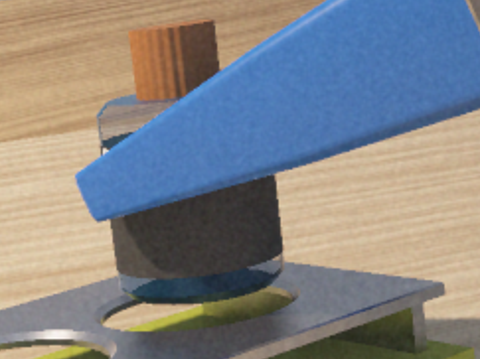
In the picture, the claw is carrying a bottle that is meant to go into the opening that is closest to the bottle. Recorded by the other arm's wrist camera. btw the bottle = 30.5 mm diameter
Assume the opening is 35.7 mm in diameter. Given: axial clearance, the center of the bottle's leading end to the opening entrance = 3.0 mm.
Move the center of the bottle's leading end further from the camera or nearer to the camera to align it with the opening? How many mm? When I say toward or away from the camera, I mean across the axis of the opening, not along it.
Further, 0.3 mm

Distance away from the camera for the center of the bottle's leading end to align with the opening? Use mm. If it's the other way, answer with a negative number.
+0.3

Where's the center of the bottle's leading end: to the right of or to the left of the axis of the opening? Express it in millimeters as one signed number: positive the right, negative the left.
+1.6

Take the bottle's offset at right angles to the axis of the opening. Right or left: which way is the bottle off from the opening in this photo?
It's off to the right.

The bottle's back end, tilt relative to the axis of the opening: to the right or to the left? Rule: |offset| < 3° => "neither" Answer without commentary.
neither
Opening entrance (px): (196, 302)
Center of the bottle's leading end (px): (202, 285)
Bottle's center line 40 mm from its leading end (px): (176, 67)
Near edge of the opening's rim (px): (198, 326)
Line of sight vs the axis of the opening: 76°
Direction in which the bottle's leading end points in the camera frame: [0.14, 0.97, 0.22]
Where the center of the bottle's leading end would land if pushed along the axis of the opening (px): (204, 301)
